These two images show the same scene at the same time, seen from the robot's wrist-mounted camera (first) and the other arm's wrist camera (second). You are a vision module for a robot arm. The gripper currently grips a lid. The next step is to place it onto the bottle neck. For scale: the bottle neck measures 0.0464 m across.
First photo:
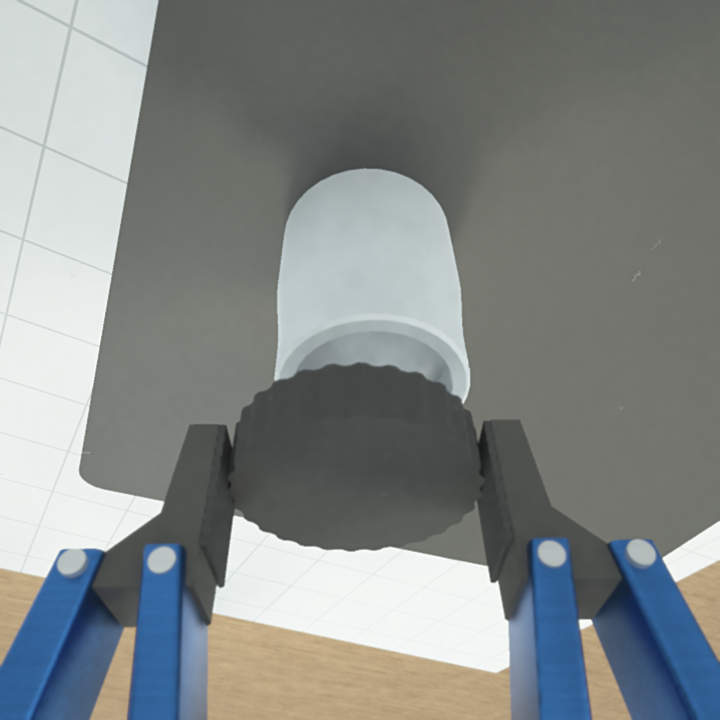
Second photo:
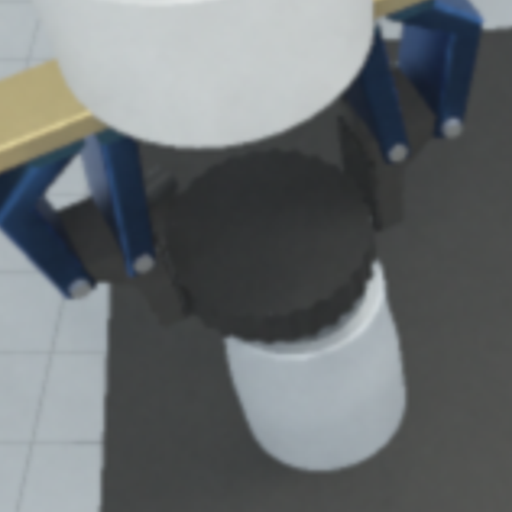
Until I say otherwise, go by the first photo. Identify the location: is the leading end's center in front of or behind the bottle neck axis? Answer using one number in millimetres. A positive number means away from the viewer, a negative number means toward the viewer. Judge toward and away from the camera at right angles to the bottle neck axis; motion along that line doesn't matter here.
0.3

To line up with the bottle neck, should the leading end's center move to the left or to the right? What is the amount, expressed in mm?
4.2 mm right

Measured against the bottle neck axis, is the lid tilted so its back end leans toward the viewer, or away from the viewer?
away
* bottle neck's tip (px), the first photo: x=372, y=390
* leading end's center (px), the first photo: x=355, y=443
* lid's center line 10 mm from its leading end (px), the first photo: x=355, y=482
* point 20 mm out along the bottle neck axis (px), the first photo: x=375, y=459
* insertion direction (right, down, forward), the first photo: [-0.01, -0.71, 0.71]
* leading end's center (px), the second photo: x=275, y=259
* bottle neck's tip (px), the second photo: x=298, y=286
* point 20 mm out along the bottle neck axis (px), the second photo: x=286, y=240
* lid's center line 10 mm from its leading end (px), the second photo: x=269, y=236
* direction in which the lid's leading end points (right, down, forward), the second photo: [0.01, 0.46, 0.89]
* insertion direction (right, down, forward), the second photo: [0.03, 0.49, 0.87]
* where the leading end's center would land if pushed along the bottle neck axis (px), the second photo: x=284, y=293
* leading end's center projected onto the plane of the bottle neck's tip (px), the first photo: x=354, y=392

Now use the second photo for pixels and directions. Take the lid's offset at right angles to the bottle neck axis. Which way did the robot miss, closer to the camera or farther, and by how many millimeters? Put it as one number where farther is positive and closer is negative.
-1.4 mm
